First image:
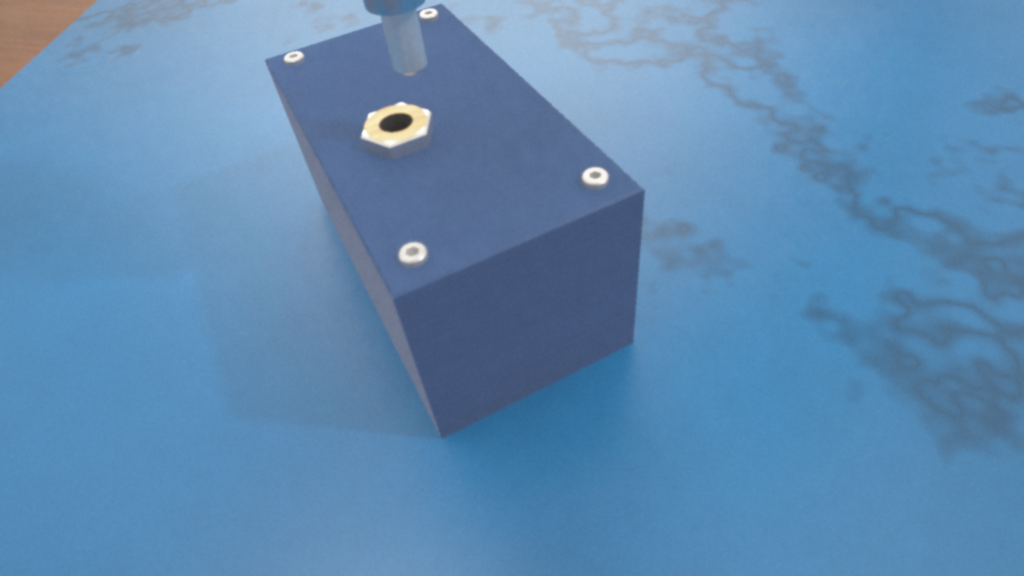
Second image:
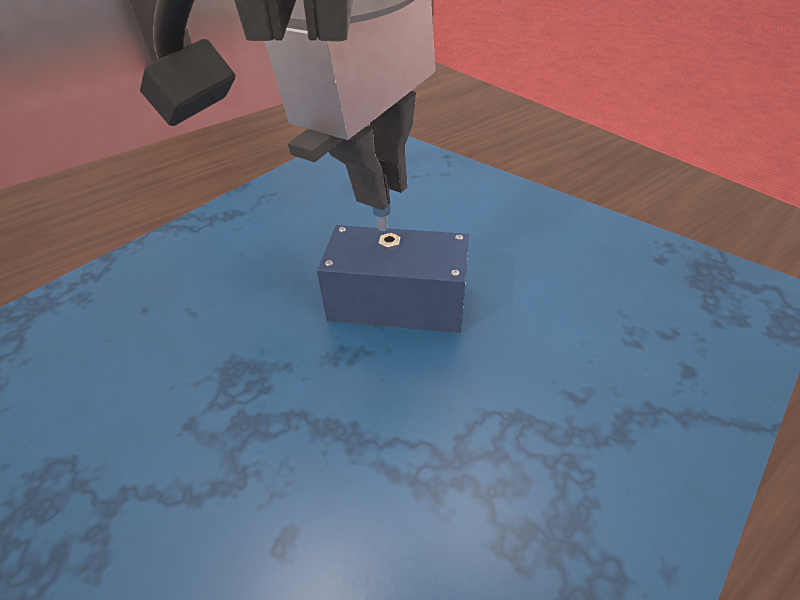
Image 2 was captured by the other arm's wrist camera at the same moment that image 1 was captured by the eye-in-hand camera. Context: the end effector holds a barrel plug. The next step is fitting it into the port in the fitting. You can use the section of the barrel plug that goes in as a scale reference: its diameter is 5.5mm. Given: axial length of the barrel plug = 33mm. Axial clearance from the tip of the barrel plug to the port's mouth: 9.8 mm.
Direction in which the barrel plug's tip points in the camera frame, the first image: [0.09, 0.66, 0.74]
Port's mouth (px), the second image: (389, 239)
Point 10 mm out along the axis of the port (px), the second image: (388, 224)
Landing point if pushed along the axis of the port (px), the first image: (423, 121)
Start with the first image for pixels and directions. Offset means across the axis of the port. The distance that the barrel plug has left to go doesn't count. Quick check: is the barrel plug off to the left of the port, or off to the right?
It's off to the right.
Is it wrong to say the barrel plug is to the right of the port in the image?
No
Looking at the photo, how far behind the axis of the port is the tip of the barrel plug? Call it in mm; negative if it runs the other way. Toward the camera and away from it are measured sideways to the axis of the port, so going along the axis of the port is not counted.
-1.3
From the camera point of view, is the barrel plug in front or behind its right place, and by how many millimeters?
In front, 1.3 mm
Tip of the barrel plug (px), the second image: (382, 229)
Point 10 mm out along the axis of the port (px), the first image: (381, 69)
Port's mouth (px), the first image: (395, 122)
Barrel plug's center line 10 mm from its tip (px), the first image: (397, 7)
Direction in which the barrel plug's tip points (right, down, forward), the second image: [0.02, 0.72, 0.70]
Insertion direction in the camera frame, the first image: [0.09, 0.66, 0.74]
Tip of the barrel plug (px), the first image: (411, 69)
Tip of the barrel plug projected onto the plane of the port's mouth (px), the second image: (383, 243)
